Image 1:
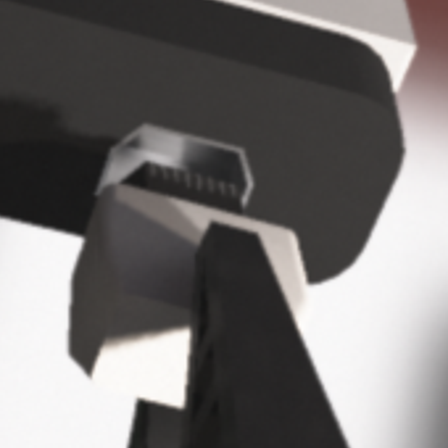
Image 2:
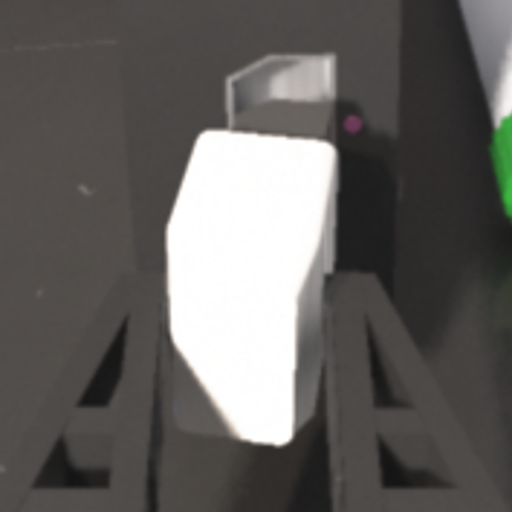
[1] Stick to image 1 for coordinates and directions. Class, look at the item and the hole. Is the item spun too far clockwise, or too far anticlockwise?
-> clockwise

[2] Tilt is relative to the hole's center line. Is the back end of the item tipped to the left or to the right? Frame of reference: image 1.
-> right

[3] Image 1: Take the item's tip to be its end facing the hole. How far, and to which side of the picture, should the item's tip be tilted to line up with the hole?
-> 3° to the right

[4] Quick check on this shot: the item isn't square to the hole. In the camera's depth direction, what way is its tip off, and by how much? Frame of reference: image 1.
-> Away from the camera, 9°

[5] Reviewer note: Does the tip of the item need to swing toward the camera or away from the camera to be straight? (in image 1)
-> The tip needs to swing 9° toward the camera.
